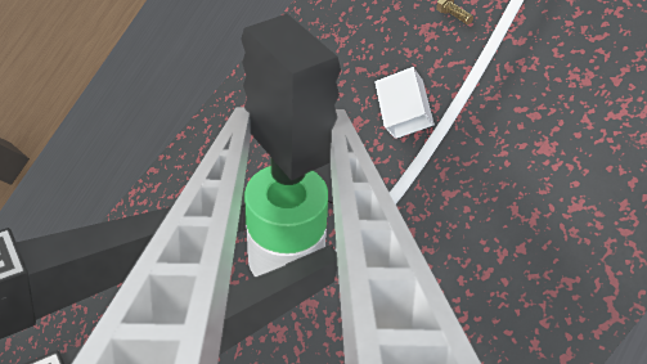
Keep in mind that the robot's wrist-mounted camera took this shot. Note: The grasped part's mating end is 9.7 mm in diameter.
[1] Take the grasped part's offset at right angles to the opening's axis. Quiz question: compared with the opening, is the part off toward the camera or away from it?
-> Away from it
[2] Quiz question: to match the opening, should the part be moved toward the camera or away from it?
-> Toward it
